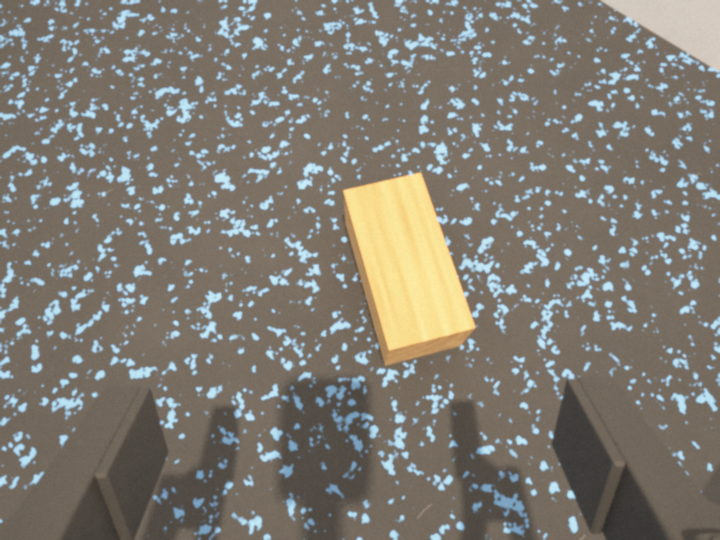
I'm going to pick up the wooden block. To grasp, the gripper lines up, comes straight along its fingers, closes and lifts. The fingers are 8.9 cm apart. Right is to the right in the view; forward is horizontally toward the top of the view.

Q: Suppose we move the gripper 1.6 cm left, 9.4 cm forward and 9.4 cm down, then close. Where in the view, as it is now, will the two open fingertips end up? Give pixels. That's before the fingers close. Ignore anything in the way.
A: [228, 226] and [420, 223]

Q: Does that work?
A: No

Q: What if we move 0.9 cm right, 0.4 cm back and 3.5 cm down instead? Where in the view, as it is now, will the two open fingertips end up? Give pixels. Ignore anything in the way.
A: [234, 445] and [546, 438]

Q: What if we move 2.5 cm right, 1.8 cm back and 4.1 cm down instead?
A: [291, 498] and [602, 491]

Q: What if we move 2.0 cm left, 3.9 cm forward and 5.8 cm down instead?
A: [180, 319] and [428, 314]

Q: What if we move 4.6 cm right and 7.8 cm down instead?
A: [365, 437] and [607, 432]

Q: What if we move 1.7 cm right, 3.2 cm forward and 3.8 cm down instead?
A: [273, 324] and [554, 318]

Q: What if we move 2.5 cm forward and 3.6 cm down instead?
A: [215, 346] and [504, 340]

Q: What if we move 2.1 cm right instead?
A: [256, 420] and [653, 411]

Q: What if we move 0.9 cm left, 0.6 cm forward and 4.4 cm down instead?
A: [186, 412] and [474, 406]
